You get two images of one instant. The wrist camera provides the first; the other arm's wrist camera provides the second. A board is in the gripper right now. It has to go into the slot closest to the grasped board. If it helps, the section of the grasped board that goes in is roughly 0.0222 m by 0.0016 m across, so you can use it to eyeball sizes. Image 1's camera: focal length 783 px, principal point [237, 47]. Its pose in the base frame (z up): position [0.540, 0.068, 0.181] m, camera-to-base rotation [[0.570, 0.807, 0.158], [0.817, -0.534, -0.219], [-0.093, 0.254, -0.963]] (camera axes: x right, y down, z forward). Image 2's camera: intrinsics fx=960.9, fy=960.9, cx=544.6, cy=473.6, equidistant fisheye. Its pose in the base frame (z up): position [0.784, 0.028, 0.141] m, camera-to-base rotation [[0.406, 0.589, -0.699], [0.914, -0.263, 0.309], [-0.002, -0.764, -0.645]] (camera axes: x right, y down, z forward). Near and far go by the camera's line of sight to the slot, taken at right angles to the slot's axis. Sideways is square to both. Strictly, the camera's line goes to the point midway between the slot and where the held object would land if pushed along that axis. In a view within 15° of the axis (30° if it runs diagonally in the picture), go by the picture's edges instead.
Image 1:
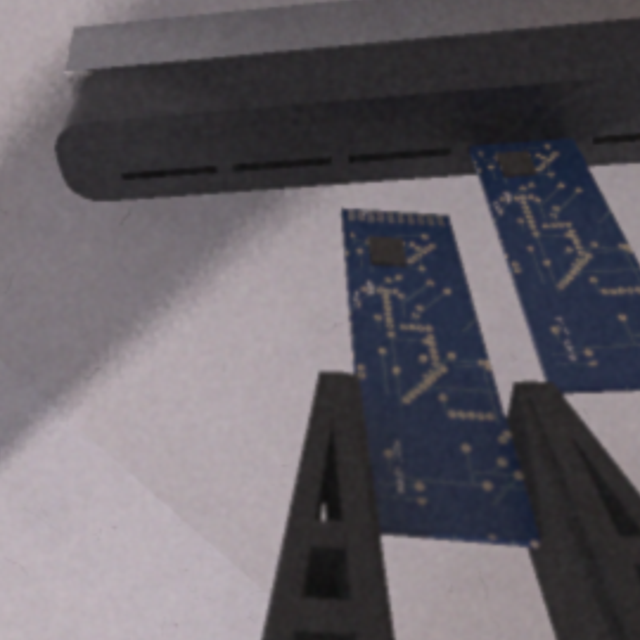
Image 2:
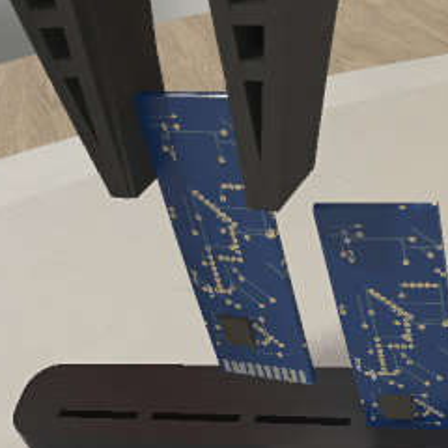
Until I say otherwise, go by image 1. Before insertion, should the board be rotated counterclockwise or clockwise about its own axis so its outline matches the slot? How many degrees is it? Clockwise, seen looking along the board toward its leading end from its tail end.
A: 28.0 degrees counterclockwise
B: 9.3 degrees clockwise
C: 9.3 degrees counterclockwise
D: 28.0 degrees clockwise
C
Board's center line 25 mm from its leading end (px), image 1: [410, 301]
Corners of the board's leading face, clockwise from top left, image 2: [224, 366], [317, 380], [314, 385], [221, 371]
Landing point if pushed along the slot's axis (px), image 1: [385, 162]
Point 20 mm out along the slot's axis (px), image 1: [411, 215]
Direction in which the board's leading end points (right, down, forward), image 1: [0.07, -0.43, 0.90]
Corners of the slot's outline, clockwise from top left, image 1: [348, 155], [451, 147], [451, 155], [349, 163]
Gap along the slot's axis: 17 mm
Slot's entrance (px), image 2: [301, 420]
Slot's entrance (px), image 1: [399, 155]
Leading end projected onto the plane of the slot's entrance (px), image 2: [286, 425]
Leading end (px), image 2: [268, 375]
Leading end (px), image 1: [394, 213]

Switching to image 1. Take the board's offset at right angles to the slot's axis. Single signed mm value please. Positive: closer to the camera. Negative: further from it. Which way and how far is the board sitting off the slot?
-1

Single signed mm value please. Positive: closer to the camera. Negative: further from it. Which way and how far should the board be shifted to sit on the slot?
1
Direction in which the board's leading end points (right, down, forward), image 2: [0.02, 0.63, 0.78]

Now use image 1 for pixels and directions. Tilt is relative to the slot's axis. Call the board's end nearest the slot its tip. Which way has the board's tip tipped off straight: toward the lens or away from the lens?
Away from the lens, by 3.9°.

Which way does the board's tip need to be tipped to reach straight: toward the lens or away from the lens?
Toward the lens, by 3.9°.
